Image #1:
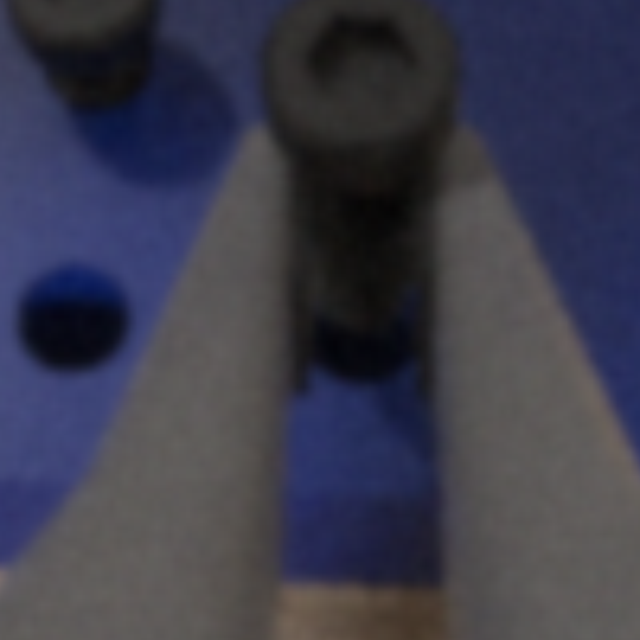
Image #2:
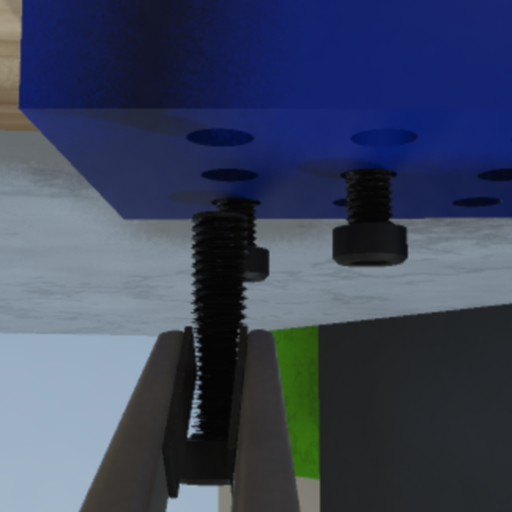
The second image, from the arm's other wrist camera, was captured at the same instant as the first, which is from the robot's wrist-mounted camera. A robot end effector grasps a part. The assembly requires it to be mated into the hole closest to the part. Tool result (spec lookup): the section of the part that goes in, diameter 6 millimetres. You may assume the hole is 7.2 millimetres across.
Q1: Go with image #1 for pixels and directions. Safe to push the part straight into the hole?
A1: Yes. It's lined up and straight, so push it straight in.

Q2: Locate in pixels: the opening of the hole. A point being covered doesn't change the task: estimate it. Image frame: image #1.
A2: (361, 330)

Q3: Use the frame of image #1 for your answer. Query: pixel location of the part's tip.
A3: (361, 281)

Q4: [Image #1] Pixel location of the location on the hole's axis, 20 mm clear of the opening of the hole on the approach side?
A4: (360, 195)

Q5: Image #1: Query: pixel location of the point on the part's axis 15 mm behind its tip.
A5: (360, 171)

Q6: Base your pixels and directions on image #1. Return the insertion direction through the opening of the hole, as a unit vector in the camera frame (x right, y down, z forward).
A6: [-0.01, 0.41, 0.91]

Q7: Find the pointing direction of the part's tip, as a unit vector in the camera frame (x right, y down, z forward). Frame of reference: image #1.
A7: [-0.01, 0.41, 0.91]

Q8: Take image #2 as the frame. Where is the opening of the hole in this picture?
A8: (220, 137)

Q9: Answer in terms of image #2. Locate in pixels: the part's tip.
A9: (219, 215)

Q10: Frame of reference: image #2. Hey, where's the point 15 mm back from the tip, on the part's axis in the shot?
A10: (219, 360)

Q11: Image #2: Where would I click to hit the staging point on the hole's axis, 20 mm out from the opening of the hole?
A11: (219, 327)

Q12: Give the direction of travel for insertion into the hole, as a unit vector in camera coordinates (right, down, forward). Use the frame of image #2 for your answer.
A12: [-0.01, -0.99, 0.14]

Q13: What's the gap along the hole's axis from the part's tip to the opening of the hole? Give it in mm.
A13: 8.4 mm

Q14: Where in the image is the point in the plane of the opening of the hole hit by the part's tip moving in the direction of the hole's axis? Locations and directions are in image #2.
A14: (220, 137)

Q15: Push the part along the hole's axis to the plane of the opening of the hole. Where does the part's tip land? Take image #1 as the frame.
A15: (361, 333)
